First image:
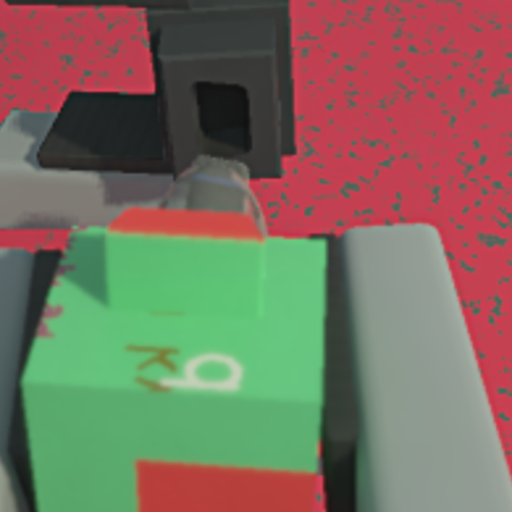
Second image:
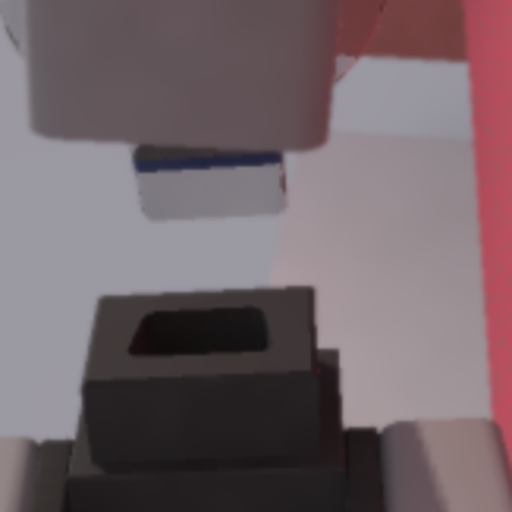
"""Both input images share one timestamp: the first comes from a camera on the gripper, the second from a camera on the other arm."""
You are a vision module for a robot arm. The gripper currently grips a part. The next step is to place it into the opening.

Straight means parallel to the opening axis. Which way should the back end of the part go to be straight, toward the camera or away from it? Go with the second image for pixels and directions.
Away from the camera, by 3°.
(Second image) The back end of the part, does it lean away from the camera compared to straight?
No
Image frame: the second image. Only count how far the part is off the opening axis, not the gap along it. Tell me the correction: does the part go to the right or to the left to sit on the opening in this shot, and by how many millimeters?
To the left, 1.8 millimeters
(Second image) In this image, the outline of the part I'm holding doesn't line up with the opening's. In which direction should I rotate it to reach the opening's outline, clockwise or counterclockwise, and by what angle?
Counterclockwise, 5°.
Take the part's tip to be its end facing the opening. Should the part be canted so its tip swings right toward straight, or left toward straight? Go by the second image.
Left
